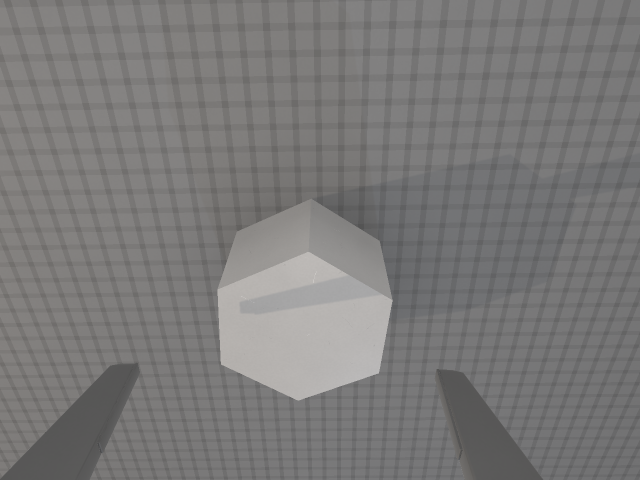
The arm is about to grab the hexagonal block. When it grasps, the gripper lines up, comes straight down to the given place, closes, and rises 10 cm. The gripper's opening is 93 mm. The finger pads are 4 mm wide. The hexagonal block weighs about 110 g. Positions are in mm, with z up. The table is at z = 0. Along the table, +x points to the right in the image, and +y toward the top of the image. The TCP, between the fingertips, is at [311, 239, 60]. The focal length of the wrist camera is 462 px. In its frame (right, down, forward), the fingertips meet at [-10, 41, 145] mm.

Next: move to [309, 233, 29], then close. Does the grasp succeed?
Yes

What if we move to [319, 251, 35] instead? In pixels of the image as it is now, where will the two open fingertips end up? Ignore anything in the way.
[179, 290] and [446, 295]

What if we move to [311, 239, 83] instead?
[108, 431] and [453, 438]
